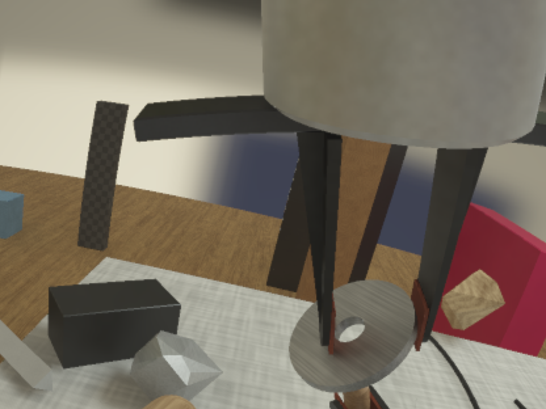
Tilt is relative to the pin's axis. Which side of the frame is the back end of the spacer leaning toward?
Left
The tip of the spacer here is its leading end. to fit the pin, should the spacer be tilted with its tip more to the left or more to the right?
left
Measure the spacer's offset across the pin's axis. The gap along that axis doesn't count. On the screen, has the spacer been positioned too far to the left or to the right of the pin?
It has been positioned too far to the right.
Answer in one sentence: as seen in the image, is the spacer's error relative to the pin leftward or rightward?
Its error is rightward.
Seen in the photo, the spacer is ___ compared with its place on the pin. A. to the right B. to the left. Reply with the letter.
A
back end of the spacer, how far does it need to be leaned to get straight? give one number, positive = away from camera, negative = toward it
+2°
